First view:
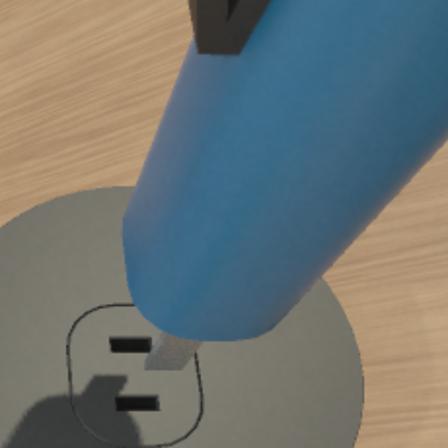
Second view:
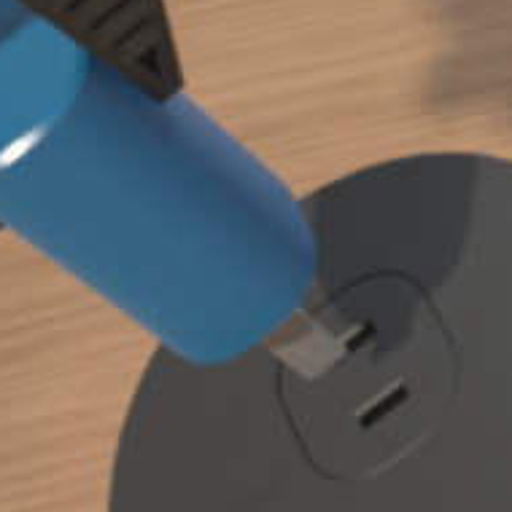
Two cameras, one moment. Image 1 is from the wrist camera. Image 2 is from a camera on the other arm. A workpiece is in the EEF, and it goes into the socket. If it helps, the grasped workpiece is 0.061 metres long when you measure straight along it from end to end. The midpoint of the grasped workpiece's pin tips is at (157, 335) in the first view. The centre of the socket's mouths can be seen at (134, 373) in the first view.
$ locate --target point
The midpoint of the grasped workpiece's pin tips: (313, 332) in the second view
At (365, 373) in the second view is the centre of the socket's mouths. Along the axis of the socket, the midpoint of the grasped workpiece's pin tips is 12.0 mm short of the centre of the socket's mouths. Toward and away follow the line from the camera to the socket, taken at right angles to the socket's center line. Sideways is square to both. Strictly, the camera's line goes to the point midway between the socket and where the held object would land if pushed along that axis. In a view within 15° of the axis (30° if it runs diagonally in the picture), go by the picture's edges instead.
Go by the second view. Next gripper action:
It's lined up and straight, so push it straight in.
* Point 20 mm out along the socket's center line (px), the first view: (176, 304)
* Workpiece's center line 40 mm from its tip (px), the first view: (302, 98)
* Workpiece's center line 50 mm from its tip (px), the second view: (58, 126)
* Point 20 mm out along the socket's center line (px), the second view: (277, 303)
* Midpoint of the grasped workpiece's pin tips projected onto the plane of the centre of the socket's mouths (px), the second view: (365, 374)
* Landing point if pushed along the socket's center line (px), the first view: (134, 373)
